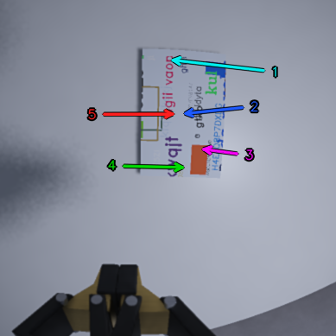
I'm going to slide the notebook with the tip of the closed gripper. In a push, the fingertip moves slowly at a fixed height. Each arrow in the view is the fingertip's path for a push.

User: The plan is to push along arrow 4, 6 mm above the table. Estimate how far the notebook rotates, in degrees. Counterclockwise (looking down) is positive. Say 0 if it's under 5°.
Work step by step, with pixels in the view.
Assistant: The push goes from (124, 166) to (182, 167).
In the view, it goes mostly right.
The center of mass is at (183, 113).
The push's line passes below the center of mass.
Pushing right, below the center of mass, turns it counterclockwise.
Answer: 30
